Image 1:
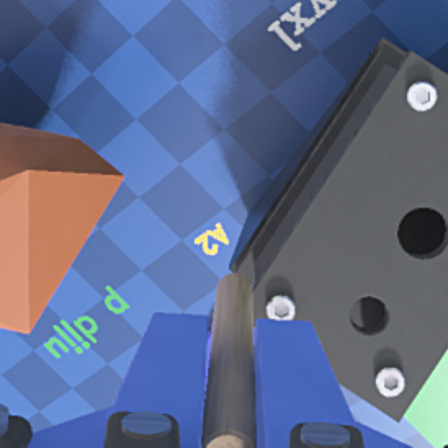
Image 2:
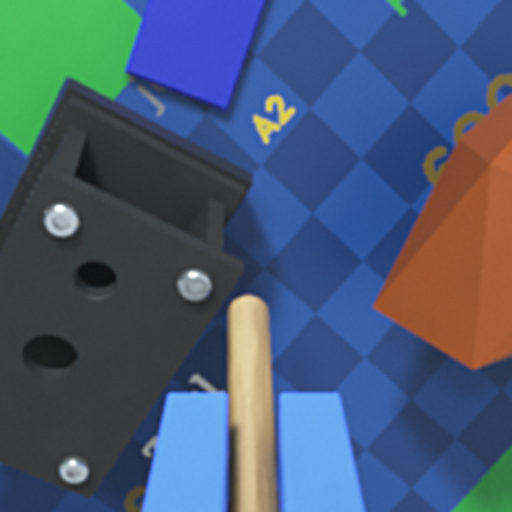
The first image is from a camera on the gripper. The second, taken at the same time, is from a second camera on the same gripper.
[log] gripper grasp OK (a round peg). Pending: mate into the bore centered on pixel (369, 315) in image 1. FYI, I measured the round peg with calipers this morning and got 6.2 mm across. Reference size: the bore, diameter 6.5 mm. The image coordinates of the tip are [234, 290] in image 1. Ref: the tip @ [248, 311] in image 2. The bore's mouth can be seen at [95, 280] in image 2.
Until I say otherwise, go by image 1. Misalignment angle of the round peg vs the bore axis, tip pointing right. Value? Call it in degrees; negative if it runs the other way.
1
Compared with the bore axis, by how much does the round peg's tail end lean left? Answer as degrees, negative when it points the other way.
1
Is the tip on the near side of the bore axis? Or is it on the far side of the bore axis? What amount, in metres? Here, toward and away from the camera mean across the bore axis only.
near side, 0.0104 m
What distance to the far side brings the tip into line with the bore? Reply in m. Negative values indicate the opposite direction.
0.0104
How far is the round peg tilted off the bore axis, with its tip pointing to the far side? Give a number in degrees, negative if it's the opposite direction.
1
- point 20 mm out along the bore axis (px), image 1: [389, 360]
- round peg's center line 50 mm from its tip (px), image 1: [229, 422]
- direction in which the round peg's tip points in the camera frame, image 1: [0.05, 0.00, 1.00]
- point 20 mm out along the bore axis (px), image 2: [78, 356]
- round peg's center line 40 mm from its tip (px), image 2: [252, 490]
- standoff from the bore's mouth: 0.0028 m
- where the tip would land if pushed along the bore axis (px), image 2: [248, 301]
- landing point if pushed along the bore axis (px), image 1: [234, 285]
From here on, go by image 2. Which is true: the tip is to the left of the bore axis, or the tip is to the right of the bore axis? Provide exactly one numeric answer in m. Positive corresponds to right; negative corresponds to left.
0.0239
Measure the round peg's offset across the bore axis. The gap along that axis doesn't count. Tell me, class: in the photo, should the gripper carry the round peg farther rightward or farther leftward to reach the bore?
It should carry it farther leftward.
